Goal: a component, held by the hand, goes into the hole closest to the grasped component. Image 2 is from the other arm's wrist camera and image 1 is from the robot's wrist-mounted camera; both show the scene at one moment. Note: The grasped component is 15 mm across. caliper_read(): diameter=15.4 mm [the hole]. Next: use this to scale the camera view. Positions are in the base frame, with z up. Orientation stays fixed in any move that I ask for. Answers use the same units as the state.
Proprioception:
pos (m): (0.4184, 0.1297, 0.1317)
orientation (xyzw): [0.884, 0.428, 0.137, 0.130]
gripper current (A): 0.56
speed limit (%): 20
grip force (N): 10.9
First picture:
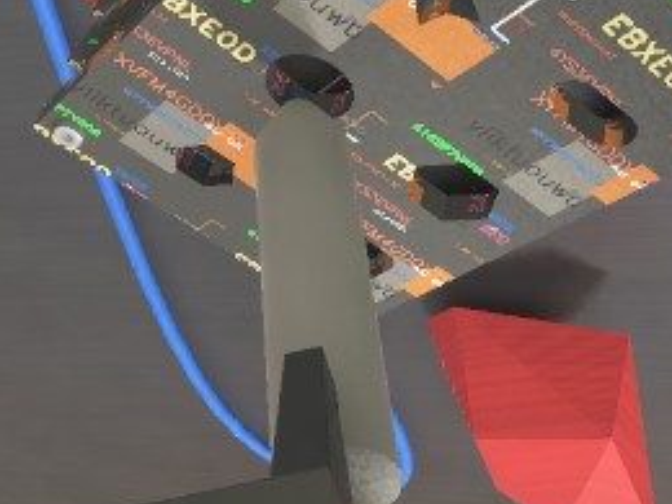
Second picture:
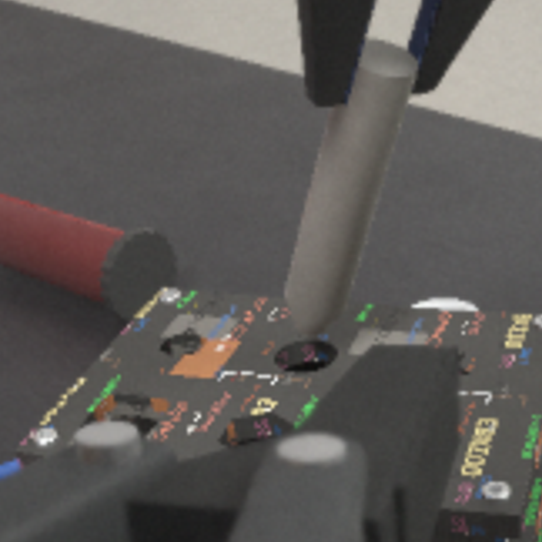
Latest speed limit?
20%
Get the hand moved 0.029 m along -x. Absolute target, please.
(0.3894, 0.1297, 0.1317)
